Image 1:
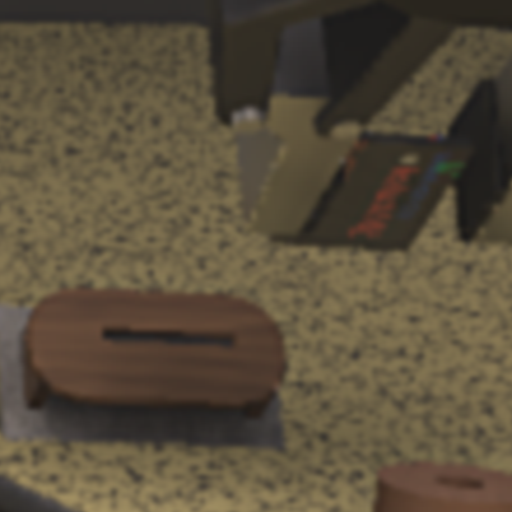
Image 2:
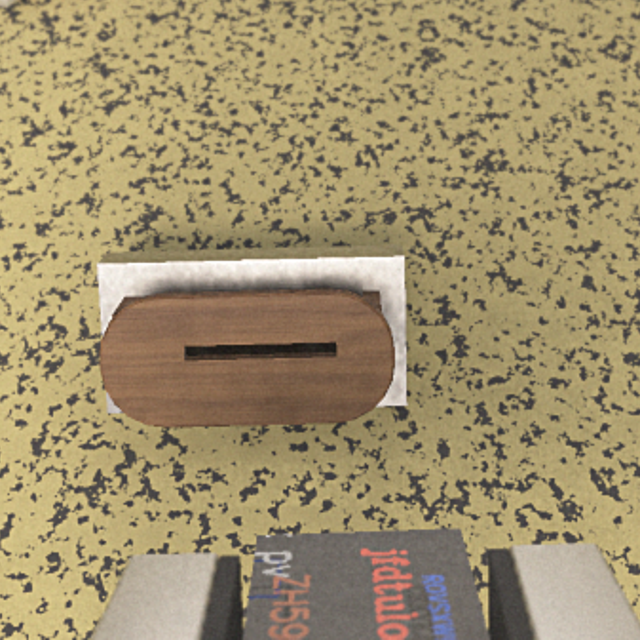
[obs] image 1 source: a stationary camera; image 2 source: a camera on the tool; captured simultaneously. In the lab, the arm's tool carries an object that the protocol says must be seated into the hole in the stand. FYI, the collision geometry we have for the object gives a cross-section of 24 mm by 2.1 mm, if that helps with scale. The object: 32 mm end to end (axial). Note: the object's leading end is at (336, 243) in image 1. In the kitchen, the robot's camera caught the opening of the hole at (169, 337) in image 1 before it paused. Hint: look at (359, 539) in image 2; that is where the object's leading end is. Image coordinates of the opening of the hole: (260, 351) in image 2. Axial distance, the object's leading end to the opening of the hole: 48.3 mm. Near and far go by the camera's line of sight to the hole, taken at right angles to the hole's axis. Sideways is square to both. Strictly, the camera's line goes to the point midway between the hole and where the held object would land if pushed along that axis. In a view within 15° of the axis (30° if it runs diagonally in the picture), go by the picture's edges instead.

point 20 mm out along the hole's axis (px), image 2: (249, 398)
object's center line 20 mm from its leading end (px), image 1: (376, 179)
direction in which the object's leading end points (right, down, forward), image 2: [-0.03, -0.15, 0.99]
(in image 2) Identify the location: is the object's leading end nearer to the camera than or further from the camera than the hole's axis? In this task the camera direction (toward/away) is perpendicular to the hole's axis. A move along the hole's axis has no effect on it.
further
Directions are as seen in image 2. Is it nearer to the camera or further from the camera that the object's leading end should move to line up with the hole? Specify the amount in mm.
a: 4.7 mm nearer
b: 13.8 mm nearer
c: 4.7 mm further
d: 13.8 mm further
a
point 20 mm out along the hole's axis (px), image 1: (199, 284)
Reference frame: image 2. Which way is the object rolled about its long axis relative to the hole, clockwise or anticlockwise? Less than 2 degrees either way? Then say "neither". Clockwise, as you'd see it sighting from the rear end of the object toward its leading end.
neither
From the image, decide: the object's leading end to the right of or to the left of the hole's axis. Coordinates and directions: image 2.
right
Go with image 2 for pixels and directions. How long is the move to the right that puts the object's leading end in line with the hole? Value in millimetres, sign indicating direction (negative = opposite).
-15.9
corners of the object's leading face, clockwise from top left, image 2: (257, 534), (460, 527), (460, 544), (257, 551)
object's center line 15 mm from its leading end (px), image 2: (363, 605)
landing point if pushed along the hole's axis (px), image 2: (356, 389)
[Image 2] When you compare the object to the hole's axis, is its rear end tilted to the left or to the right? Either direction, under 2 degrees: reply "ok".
ok
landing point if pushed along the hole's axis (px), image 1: (255, 374)
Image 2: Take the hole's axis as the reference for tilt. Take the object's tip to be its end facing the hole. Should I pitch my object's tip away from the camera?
No.
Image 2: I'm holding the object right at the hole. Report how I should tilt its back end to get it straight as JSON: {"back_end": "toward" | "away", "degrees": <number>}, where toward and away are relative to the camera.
{"back_end": "away", "degrees": 2.7}
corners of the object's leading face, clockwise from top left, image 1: (266, 234), (405, 242), (406, 253), (267, 245)
